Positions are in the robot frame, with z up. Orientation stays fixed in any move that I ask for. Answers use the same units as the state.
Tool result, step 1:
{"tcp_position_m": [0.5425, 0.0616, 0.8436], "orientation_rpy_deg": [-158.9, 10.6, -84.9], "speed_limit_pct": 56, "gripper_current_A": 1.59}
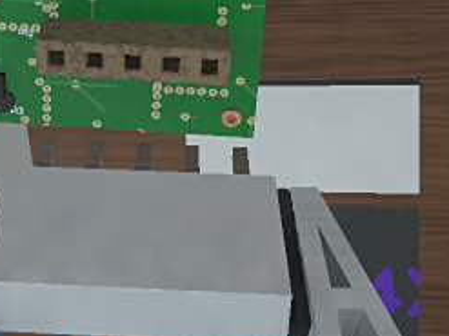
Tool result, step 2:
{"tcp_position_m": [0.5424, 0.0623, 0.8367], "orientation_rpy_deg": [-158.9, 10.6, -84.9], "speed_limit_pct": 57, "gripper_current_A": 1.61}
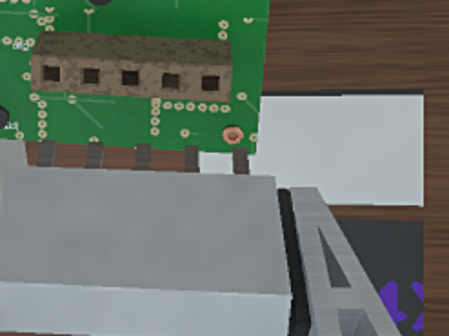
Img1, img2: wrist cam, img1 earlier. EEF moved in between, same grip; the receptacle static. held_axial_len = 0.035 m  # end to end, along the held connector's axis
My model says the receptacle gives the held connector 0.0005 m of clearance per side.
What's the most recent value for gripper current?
1.61 A

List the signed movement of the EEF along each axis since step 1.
[-0.0001, 0.0007, -0.0069]

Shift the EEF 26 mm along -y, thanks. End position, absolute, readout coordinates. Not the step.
[0.5424, 0.0363, 0.8367]
